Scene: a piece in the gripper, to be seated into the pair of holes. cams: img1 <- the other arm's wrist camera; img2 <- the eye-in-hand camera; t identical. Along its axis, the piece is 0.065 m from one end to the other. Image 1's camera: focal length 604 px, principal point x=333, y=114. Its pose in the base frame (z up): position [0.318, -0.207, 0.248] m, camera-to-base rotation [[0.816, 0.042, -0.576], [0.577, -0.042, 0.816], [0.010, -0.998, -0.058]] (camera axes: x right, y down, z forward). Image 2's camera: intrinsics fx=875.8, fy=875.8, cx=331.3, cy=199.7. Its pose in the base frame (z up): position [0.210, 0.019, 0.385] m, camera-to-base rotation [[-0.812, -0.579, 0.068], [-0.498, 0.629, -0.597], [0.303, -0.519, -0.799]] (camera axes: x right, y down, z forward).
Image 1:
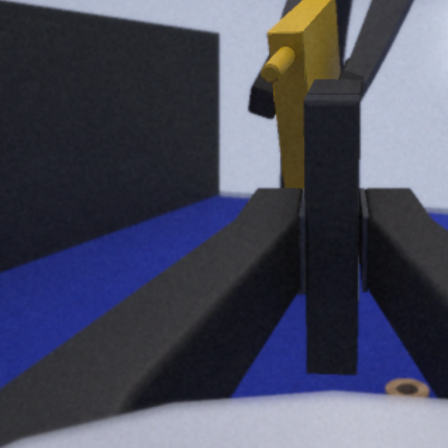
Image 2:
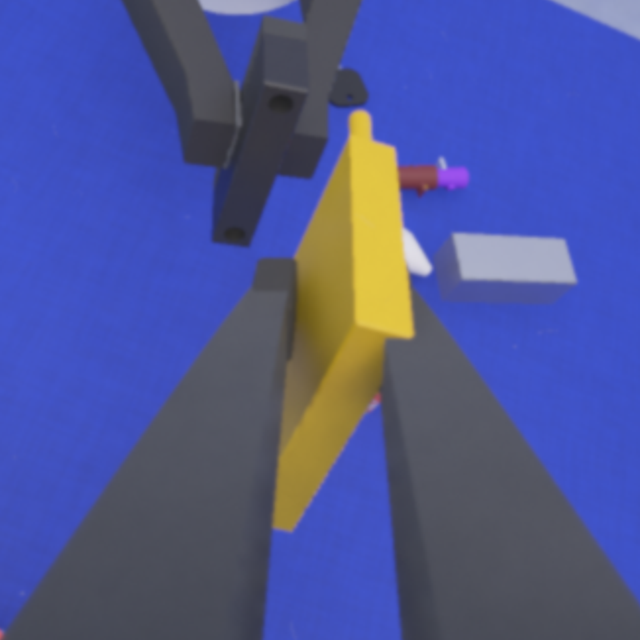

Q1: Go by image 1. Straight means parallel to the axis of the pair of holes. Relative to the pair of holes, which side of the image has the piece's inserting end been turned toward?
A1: Left

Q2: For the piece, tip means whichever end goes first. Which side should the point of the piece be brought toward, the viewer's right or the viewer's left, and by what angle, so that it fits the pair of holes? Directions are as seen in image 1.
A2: The viewer's right, 4°

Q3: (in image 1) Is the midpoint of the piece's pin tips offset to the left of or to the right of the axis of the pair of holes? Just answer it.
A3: Left

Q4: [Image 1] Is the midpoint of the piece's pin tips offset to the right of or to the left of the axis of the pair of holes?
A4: Left

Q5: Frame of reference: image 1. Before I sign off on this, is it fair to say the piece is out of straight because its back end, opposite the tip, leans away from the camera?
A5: No

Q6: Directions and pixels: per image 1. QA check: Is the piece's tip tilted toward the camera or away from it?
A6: The tip is tilted 10° away from the camera.

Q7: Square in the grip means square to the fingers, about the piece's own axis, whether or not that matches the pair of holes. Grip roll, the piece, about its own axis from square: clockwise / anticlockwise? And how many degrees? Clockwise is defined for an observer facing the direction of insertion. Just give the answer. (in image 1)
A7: 20° clockwise

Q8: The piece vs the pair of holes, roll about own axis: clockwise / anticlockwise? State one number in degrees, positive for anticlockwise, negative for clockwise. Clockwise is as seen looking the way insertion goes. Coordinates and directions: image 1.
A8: -3

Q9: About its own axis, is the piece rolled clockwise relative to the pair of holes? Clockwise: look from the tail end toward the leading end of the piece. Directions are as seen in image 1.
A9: Yes
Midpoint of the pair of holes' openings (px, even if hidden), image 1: x=337, y=200
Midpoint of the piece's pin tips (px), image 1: x=279, y=164
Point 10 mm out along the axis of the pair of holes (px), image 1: x=339, y=185
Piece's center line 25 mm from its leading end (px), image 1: x=302, y=124
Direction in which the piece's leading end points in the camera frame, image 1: [-0.16, 0.36, -0.92]
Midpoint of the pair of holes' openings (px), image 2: x=256, y=174
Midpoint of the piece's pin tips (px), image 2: x=323, y=197
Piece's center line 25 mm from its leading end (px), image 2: x=322, y=273
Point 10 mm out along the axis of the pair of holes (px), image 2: x=256, y=206
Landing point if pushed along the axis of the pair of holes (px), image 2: x=321, y=168
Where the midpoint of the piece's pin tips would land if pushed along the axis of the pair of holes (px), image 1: x=274, y=176
